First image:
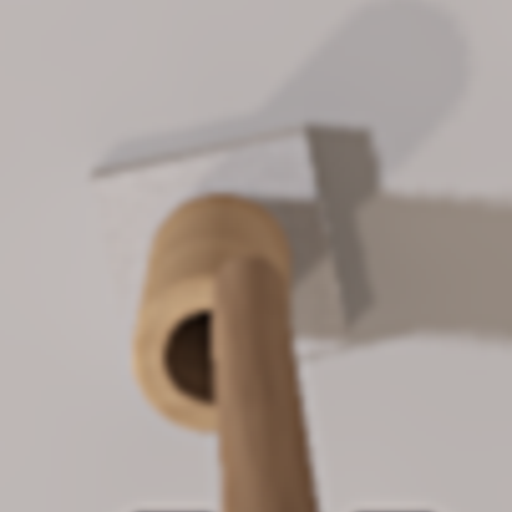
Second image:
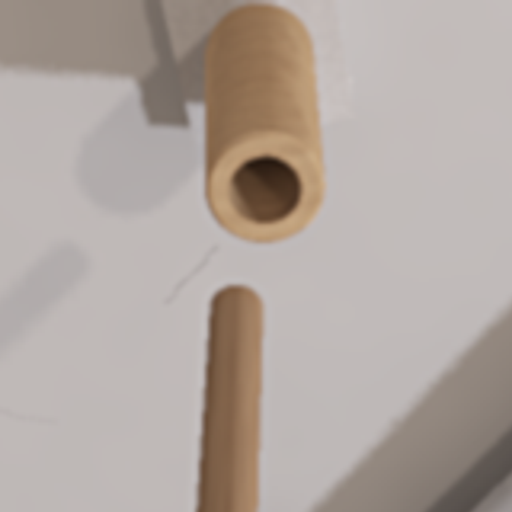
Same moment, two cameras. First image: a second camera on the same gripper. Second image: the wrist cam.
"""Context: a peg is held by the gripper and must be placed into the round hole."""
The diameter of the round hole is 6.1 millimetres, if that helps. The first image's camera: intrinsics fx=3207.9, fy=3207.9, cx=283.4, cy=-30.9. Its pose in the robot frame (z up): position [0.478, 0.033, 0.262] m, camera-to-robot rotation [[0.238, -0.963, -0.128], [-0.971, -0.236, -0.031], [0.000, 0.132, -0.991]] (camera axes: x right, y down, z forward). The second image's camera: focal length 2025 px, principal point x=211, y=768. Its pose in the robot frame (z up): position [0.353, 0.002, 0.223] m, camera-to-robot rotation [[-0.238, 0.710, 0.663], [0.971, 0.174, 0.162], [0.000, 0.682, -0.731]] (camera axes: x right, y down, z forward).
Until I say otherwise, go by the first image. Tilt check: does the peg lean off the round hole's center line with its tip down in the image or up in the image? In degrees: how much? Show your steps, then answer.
Tip at x=248, y=291
30 mm back along its center line: x=262, y=429
If it were straight, that would be at x=242, y=431
The difference has a component of 2.1 px up in the image
At about 19.58 px/mm, that's 2.1 / 19.58 = 0.1 mm
Its back end leans asin(0.1 / 30) = 0° that way
So: 0 deg
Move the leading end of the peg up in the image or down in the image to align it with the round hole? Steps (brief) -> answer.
Tip at x=248, y=291, round hole at x=211, y=356
Gap along the axis ≈ 8.4 mm
Pushed straight in, it lands at x=250, y=260
Its miss has a component of 96.4 px up in the image
Scale that way ≈ 15.85 px/mm
Offset = 96.4 / 15.85 = 6.1 mm
So: Down
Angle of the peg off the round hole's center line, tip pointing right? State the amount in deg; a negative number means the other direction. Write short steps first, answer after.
Tip at x=248, y=291
30 mm back along its center line: x=262, y=429
If it were straight, that would be at x=242, y=431
The difference has a component of 20.3 px right
At about 20.14 px/mm, that's 20.3 / 20.14 = 1.0 mm
Its back end leans asin(1.0 / 30) = 2° that way, so its tip points left
So: -2
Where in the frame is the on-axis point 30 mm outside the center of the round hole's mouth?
x=199, y=500
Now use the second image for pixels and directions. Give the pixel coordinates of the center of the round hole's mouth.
x=265, y=190
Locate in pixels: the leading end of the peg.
x=236, y=308
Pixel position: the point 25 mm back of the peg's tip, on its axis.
x=228, y=488
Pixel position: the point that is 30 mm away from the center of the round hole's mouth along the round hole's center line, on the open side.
x=273, y=389
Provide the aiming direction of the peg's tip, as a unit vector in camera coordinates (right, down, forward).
[0.03, -0.68, 0.73]
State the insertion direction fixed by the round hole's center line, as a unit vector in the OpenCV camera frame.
[0.00, -0.68, 0.73]
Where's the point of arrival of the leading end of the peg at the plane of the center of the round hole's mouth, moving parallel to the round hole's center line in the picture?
x=235, y=257
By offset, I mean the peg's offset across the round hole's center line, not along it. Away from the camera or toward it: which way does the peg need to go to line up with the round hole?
toward
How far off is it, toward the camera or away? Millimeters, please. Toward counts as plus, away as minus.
-6.0 mm
